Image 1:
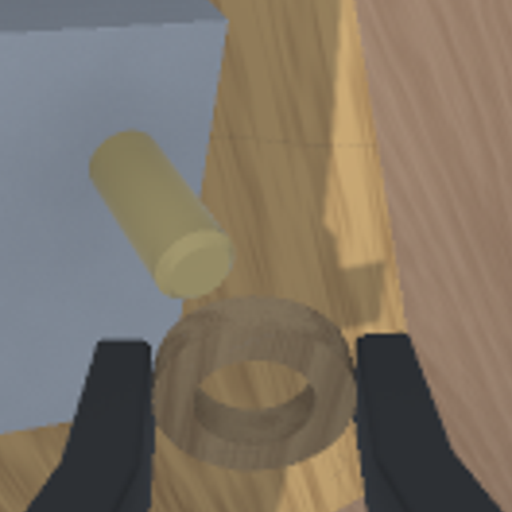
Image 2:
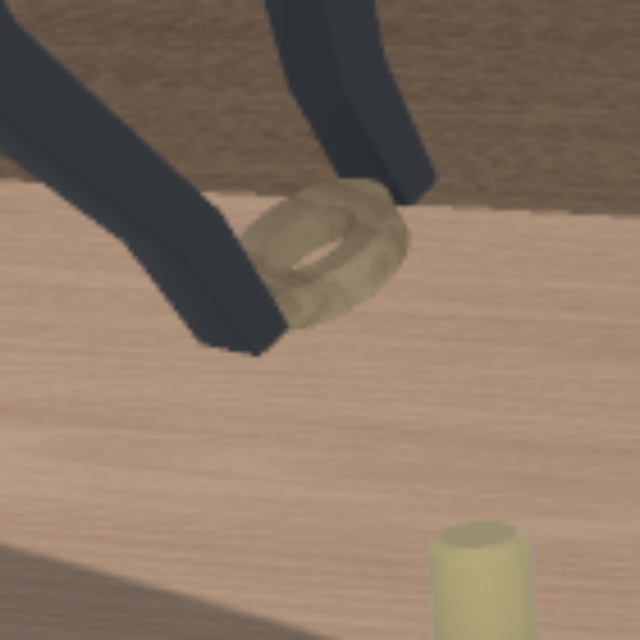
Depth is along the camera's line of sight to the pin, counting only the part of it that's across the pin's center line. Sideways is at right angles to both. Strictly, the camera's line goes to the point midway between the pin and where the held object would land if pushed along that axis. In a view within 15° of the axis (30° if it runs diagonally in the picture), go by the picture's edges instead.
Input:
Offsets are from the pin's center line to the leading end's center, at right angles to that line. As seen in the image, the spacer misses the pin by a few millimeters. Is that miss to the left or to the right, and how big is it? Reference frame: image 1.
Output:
To the left, 1.7 mm
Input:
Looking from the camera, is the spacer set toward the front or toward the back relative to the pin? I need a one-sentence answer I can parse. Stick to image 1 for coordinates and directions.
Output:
It is set toward the front.
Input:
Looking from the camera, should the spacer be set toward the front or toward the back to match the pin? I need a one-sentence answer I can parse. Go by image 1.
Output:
It should be set toward the back.
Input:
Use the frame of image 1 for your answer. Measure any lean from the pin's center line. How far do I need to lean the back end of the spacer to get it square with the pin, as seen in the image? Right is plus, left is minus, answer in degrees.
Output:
21.6°
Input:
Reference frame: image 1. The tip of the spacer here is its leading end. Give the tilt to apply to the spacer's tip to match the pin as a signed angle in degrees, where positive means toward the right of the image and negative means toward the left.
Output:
-21.6°
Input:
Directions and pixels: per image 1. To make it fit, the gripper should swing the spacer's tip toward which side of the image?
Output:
Left
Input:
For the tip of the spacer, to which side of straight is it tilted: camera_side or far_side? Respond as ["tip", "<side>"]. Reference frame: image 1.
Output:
["tip", "far_side"]
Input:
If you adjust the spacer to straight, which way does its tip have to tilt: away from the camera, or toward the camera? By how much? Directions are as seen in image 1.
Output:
Toward the camera, 14.6 degrees
